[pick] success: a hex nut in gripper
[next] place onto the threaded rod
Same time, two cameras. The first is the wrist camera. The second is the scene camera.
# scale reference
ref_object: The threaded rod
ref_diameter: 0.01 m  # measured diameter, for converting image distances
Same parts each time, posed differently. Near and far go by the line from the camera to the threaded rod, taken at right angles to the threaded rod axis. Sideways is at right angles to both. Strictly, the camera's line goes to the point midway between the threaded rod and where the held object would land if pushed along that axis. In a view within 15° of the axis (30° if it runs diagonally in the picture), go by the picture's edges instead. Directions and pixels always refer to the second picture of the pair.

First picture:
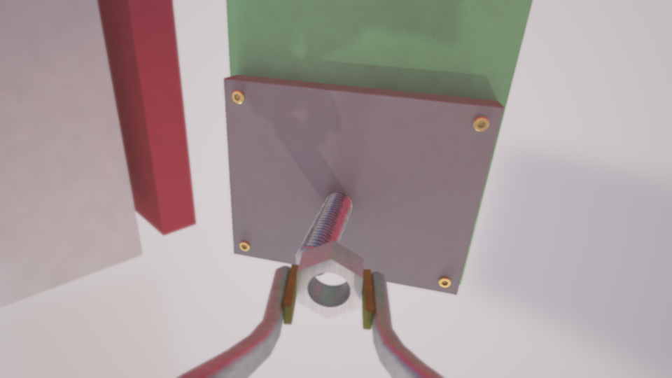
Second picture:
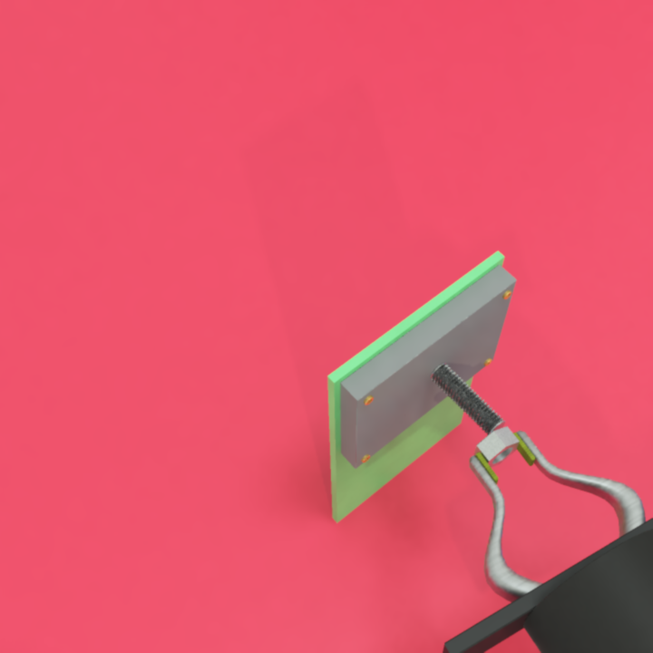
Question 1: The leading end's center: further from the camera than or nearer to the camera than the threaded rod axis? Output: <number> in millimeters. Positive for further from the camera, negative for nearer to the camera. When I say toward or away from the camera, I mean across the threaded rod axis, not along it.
-2.4
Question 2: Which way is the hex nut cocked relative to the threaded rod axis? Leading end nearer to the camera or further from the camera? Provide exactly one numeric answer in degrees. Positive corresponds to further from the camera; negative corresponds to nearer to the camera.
3.0
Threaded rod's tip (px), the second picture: (497, 429)

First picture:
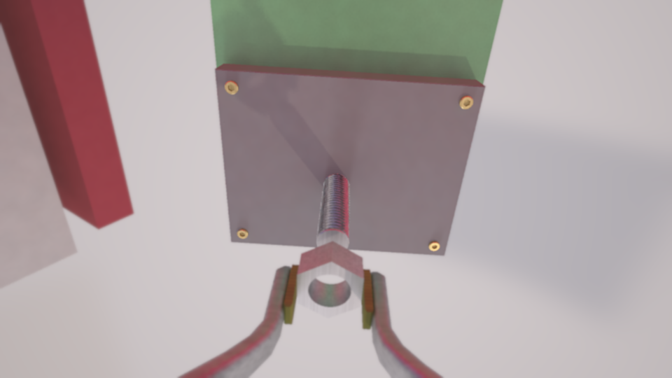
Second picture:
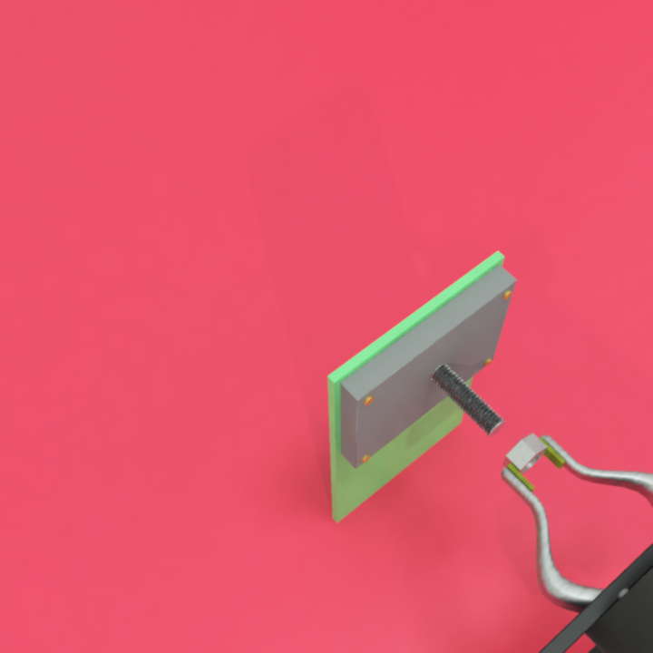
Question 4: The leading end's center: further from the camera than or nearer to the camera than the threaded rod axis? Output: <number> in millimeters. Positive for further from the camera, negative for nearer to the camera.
0.0
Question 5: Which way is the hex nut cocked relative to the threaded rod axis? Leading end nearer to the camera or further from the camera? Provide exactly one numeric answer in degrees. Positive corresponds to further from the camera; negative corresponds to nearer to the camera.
0.0
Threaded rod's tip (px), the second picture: (497, 429)

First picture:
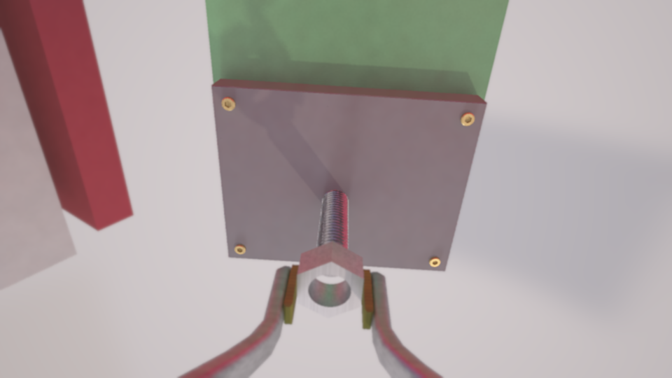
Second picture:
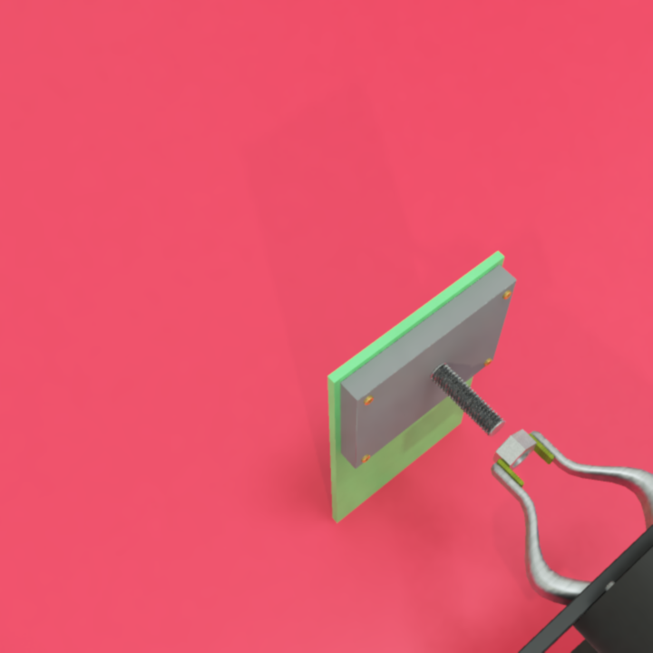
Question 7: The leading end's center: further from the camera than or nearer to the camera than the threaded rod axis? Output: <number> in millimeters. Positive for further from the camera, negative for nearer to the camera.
3.9
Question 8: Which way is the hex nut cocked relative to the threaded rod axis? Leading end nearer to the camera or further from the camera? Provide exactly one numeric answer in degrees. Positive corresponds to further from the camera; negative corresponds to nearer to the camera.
0.0
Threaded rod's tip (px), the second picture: (497, 429)
